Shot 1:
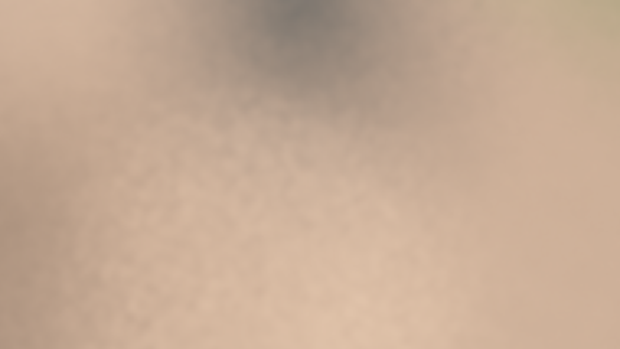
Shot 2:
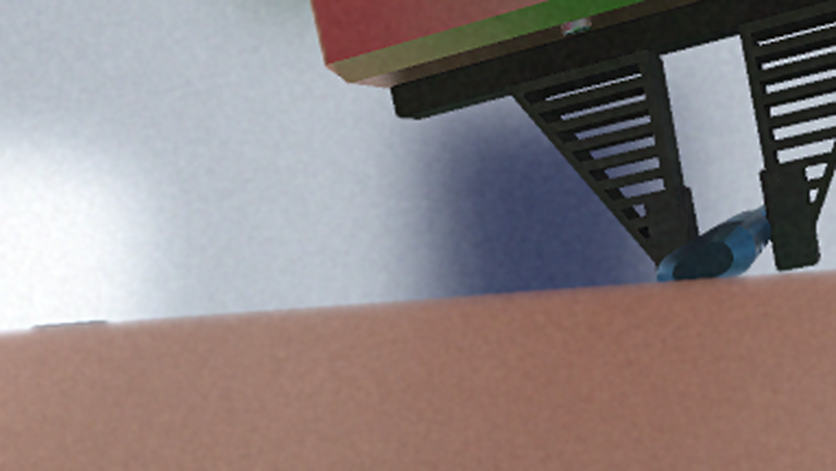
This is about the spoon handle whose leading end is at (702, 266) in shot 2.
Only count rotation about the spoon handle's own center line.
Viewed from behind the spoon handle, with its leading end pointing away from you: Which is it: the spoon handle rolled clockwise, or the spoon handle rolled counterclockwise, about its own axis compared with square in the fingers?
Clockwise

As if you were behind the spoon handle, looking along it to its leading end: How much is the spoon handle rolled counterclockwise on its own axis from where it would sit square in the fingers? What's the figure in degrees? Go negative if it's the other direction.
-19

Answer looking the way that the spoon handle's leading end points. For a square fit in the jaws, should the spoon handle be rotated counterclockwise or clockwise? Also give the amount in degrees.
Counterclockwise, 19 degrees

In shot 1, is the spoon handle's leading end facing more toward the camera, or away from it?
Away
